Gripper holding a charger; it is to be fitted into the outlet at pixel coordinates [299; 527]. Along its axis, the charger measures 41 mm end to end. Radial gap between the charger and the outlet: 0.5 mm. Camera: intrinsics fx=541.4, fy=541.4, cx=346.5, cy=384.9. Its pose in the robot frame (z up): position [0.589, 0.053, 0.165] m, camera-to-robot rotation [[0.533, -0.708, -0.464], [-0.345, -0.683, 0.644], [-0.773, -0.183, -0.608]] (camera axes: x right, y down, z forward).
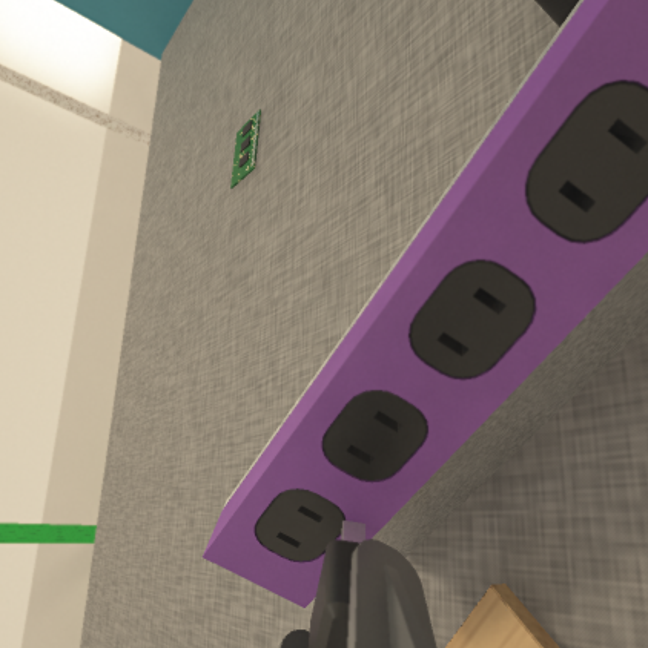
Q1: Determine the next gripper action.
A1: Swing the charger's rear end 4° to the left and 8° away from the viewer, pivoting on its tip. Twist it 22° clockwise, as seen from its rear end. Shift the charger 15 mm to the left. Then guide it straight in.

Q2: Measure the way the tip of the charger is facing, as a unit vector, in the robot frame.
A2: [-0.16, 0.86, -0.49]

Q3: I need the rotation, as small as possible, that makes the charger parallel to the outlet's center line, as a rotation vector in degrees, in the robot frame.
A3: [-1, -5, -8]

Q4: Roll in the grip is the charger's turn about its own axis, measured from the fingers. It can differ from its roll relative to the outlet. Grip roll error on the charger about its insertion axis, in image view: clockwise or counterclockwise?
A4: counterclockwise

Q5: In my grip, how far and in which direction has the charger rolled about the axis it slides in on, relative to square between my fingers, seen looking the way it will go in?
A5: 22° counterclockwise

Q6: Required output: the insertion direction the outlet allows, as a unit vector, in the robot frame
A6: [0.00, 0.86, -0.51]

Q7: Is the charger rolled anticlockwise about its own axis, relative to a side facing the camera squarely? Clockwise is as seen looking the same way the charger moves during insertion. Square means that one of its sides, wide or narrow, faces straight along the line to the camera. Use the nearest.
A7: No

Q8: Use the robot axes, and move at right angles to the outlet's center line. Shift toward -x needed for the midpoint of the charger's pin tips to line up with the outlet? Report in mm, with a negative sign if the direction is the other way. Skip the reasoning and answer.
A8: 6

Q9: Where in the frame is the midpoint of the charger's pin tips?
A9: (349, 541)

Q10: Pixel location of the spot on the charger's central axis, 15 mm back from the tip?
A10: (349, 578)

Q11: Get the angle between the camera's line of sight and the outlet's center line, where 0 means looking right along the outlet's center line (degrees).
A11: 46°

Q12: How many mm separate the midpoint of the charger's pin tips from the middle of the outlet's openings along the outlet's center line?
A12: 1 mm

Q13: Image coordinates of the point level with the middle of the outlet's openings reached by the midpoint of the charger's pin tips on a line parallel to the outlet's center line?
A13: (349, 537)

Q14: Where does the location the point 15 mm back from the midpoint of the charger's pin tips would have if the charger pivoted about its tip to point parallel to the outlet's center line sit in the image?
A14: (343, 583)

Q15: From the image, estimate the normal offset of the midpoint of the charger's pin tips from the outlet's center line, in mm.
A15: 15 mm
